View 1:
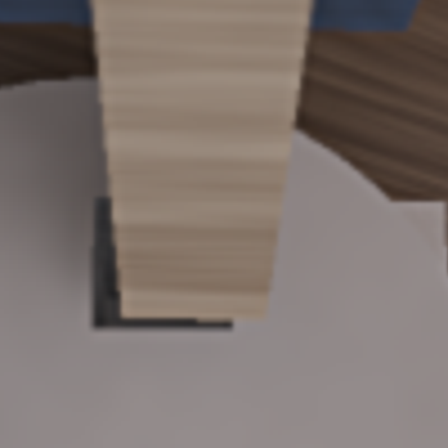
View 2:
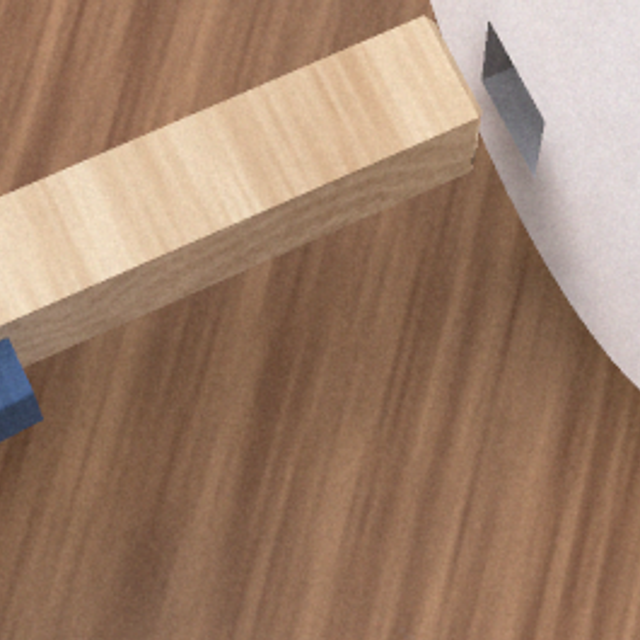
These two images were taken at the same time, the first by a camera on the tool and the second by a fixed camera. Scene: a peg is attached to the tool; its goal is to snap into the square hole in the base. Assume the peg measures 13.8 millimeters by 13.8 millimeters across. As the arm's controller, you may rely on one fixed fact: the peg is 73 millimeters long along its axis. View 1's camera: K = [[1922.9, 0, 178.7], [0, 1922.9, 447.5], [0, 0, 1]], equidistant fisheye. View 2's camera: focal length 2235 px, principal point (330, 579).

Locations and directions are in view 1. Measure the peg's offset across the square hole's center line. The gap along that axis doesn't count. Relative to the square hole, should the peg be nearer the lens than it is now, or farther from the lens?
Farther

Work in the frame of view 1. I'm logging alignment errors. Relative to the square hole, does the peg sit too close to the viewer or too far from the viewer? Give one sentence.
It sits too close to the viewer.
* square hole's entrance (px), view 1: (162, 263)
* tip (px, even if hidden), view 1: (195, 254)
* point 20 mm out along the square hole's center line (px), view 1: (160, 192)
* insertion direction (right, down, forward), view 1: [0.00, 0.23, 0.97]
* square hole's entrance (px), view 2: (512, 100)
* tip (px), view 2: (455, 91)
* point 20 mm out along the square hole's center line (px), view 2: (355, 168)
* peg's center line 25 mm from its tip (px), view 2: (257, 177)
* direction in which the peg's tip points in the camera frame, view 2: [0.90, -0.41, 0.11]
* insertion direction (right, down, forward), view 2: [0.90, -0.41, 0.11]
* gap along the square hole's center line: 6 mm
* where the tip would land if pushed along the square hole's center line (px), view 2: (499, 72)
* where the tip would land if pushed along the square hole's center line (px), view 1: (195, 273)
